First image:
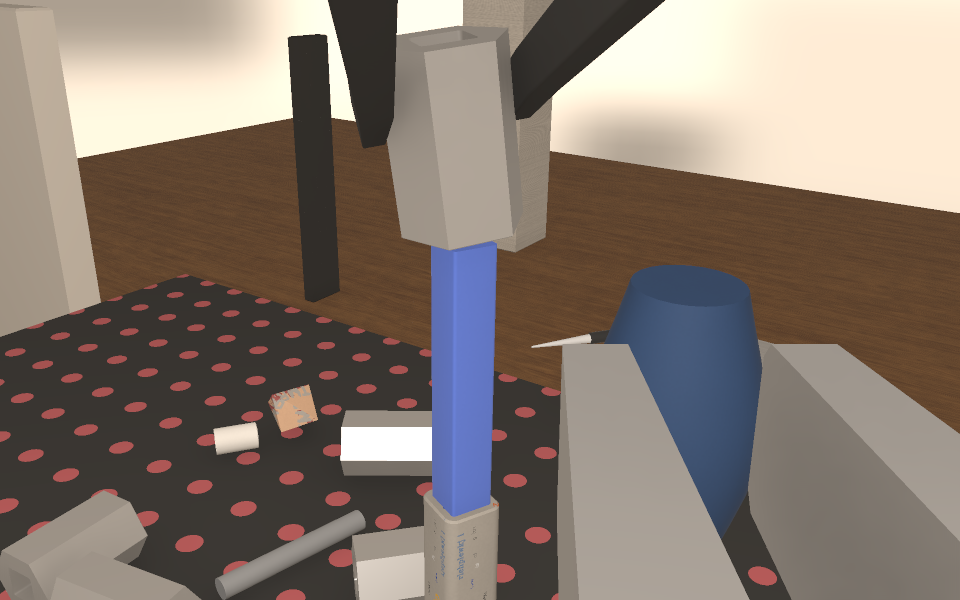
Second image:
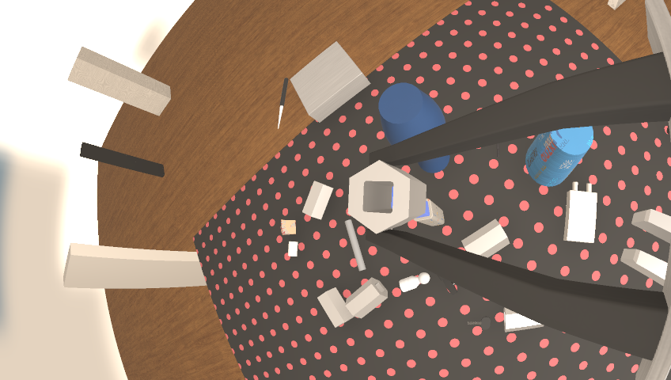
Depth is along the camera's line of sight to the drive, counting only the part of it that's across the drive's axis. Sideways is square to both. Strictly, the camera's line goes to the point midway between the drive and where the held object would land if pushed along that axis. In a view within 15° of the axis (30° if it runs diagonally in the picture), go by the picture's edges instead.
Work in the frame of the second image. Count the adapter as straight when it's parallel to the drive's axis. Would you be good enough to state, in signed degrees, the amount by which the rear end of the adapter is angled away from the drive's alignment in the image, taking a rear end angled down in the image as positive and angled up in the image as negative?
+6°
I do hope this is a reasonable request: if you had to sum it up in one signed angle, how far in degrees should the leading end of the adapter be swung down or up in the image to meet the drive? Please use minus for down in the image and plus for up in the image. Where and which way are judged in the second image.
-6°
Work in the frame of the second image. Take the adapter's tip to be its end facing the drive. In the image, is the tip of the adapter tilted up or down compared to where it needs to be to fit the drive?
up
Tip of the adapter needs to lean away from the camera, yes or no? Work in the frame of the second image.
No
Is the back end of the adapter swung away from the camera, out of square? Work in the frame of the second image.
No
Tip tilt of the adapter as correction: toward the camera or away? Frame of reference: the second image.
As correction, the tip should be tilted 5° toward the camera.
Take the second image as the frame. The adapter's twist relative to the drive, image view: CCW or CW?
CW
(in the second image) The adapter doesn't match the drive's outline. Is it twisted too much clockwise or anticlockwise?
clockwise
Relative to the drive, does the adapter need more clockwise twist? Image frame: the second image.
No.
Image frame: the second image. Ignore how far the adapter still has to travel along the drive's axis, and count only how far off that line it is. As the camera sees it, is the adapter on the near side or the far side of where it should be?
the near side
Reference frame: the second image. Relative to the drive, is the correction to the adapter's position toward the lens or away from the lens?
Away from the lens
